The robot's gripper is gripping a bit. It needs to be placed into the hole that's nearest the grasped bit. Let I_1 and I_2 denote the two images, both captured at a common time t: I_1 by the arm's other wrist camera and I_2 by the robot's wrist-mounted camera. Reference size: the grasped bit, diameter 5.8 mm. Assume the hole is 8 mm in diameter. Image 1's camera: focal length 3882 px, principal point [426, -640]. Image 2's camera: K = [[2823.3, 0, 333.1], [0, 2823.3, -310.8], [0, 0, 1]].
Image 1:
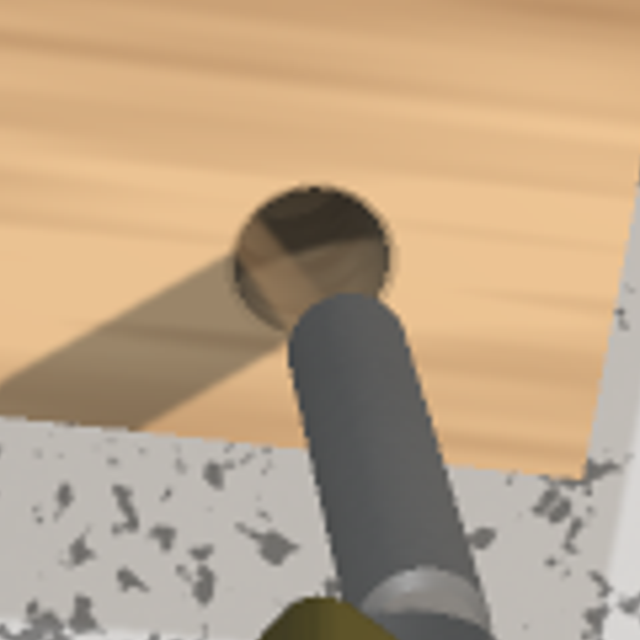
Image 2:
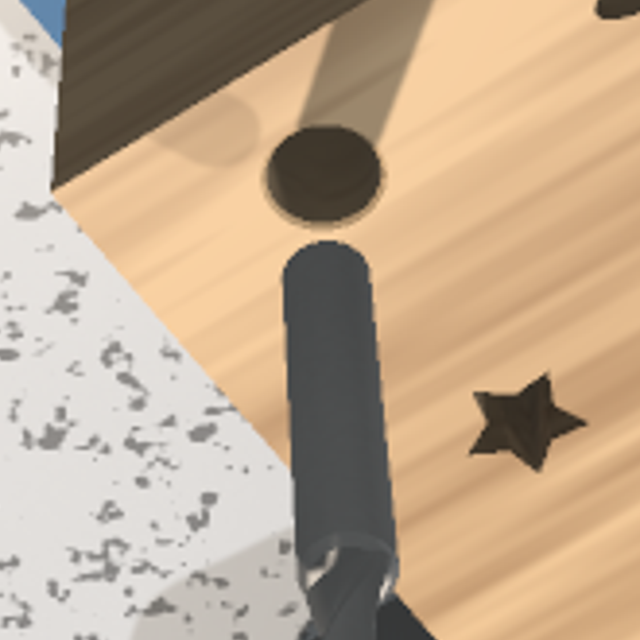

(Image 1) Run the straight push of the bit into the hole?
Yes. It's lined up and straight, so slide it straight in.

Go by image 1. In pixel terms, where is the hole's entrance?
[312, 264]

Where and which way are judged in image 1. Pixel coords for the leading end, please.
[346, 345]

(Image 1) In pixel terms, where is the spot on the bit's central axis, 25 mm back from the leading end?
[411, 592]

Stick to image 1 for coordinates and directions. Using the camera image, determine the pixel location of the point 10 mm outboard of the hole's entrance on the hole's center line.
[332, 346]

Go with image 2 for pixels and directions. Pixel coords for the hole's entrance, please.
[323, 177]

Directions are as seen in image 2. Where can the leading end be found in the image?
[325, 272]

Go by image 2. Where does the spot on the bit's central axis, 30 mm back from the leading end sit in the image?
[349, 590]

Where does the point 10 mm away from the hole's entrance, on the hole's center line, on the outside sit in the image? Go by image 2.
[330, 263]

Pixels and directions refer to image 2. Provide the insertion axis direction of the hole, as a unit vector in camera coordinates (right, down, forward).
[-0.05, -0.40, 0.91]

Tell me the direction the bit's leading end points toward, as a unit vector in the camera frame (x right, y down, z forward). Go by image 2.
[-0.05, -0.40, 0.91]

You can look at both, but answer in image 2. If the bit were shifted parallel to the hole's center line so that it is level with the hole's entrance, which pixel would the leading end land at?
[319, 184]

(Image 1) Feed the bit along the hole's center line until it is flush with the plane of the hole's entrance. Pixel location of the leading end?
[324, 261]
